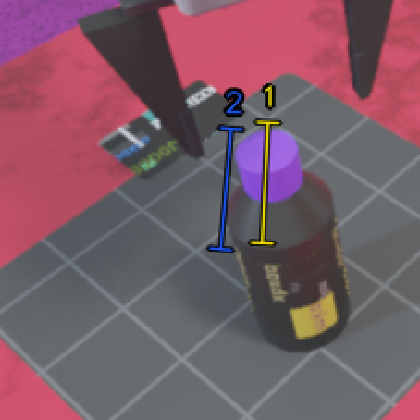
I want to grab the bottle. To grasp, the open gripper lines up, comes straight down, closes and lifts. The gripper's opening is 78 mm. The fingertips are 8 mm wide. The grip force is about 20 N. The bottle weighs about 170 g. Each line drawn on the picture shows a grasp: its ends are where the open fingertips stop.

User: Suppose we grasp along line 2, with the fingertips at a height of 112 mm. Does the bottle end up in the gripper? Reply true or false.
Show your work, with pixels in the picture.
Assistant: Open fingertips: [231, 128] and [220, 249]
Way in: clear.
Between the pads: nothing. They close 4 mm to the side of it.
Answer: false
